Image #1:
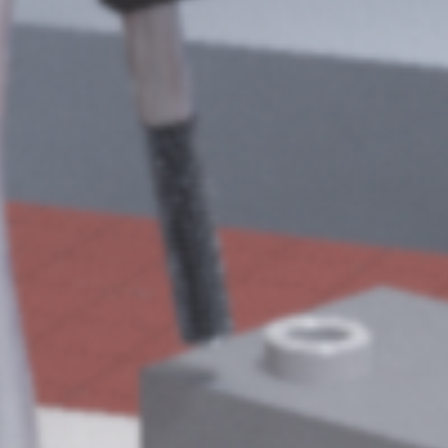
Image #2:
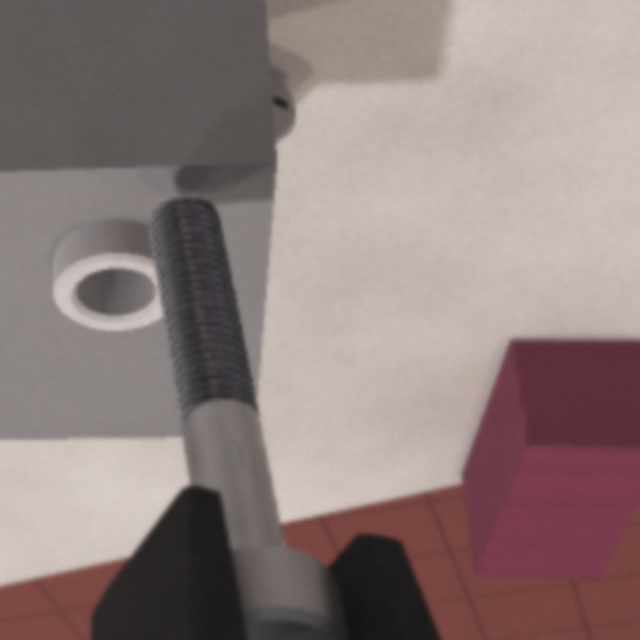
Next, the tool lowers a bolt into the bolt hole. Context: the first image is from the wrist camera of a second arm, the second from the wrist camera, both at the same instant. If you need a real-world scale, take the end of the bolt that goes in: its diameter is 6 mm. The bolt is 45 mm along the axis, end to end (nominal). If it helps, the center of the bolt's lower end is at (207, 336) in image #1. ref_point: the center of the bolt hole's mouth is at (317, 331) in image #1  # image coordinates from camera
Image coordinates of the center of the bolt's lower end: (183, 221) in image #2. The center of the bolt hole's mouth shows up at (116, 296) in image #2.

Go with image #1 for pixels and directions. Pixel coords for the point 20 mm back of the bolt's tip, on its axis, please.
(174, 149)

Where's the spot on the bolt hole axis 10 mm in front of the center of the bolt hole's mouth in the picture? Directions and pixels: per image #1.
(319, 237)

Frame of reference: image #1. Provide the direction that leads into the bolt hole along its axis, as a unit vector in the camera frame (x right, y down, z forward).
[-0.02, 0.91, 0.42]

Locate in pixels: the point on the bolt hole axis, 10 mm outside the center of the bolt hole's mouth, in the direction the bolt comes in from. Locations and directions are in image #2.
(117, 389)

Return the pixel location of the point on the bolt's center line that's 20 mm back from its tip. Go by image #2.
(214, 392)

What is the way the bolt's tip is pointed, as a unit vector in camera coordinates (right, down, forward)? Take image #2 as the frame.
[0.00, -0.72, 0.69]

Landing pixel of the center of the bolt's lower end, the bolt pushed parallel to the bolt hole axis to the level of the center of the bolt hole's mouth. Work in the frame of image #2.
(183, 214)

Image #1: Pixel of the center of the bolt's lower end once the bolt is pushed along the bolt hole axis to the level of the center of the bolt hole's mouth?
(207, 343)

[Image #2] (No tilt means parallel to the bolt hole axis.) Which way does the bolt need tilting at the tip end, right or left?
Right

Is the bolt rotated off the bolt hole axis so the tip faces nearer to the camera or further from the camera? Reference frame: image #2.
further

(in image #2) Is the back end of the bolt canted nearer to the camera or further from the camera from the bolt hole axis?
nearer

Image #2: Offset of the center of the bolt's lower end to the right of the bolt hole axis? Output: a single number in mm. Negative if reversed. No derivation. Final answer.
6

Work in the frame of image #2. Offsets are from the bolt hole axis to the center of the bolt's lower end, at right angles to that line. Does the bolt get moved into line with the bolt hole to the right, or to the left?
left

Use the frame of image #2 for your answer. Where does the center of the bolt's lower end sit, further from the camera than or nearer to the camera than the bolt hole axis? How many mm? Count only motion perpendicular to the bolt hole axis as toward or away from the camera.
11 mm nearer

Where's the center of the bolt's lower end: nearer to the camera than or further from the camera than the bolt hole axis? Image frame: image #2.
nearer

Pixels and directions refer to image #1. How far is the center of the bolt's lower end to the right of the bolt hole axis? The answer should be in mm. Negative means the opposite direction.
-11

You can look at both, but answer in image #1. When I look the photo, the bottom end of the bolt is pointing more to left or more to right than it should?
right

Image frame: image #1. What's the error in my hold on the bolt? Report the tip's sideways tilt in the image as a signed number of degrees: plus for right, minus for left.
10°
